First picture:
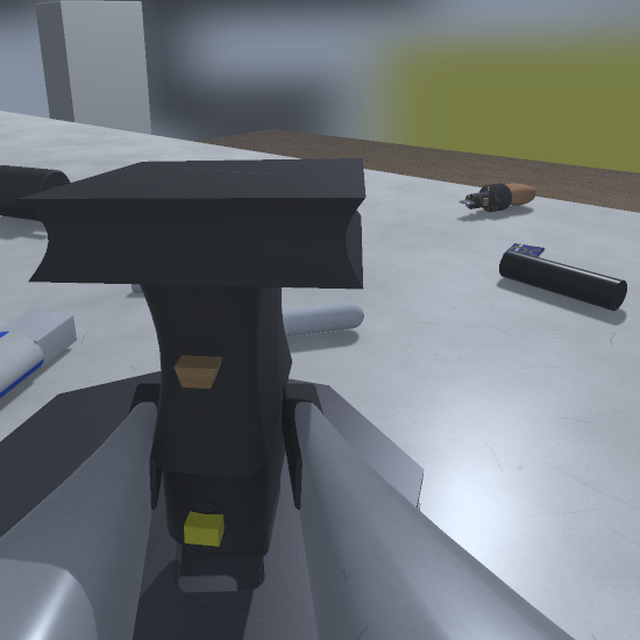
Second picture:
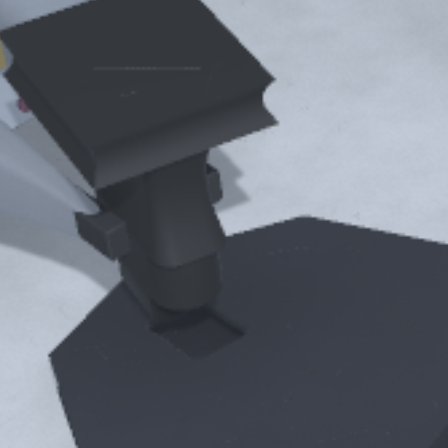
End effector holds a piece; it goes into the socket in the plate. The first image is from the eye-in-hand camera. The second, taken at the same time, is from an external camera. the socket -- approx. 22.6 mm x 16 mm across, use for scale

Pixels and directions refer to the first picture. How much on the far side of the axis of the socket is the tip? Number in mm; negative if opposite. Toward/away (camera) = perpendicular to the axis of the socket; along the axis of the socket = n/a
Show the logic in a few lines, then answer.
The first picture: tip at x=235, y=519, socket at x=219, y=544
The second picture: tip at x=165, y=288, socket at x=196, y=325
Let g be the gap along the axis, d the offset away from the first picture's camera, and s the offset to the right in the first picture
s ≈ 3.4 mm
In the first picture it looks 4.2 mm out along the axis: 0.73 g + 0.69 d - 0.01 s = 4.2
In the second picture it looks 10.2 mm out along the axis: 0.82 g - 0.49 d - 0.29 s = 10.2
Solving: g = 10.6 mm, d = -5.1 mm
Answer: -5.1
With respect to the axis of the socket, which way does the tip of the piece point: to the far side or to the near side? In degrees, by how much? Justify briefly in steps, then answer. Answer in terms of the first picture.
If it were straight, the piece would be seen about 48° from end-on
It's seen about 54° from end-on
Its top leans 54 - 48 = 6° to the far side, so its tip points to the near side
Answer: 6° to the near side
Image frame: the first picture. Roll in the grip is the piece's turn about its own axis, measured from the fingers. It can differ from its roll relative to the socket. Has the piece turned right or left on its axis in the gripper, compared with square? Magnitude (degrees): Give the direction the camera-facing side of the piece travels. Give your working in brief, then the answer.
Across its tip, its midline runs from x=198, y=516 to x=273, y=523
Square in the fingers, that would run from x=197, y=520 to x=273, y=518
So it's rolled about 11° left
Answer: 11° left
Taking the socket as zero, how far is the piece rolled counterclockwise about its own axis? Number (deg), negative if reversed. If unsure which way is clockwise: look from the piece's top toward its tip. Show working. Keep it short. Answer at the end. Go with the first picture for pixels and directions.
Across its tip, its midline runs from x=198, y=516 to x=273, y=523
Matched to the socket, that would run from x=197, y=520 to x=273, y=518
So it's rolled about 11° clockwise
Answer: -11
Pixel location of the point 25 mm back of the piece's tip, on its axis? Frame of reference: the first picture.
x=231, y=401
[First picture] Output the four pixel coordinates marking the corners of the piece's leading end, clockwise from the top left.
x=210, y=485, x=279, y=491, x=265, y=560, x=185, y=552
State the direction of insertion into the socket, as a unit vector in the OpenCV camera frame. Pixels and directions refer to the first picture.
[0.03, 0.93, 0.37]
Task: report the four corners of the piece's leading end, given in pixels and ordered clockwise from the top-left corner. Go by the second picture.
x=120, y=275, x=174, y=255, x=211, y=301, x=156, y=322
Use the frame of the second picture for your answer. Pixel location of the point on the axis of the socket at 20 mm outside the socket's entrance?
x=182, y=257
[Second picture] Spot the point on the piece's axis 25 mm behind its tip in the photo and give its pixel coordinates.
x=153, y=205
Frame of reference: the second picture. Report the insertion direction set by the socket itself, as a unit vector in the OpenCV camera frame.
[0.13, 0.73, 0.67]
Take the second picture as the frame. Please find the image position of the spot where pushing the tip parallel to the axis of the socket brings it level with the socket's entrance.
x=172, y=324
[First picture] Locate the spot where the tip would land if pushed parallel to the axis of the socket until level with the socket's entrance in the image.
x=236, y=561
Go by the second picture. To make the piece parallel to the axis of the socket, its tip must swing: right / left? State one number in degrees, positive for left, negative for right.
-3
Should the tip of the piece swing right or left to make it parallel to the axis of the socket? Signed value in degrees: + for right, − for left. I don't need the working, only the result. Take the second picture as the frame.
+3
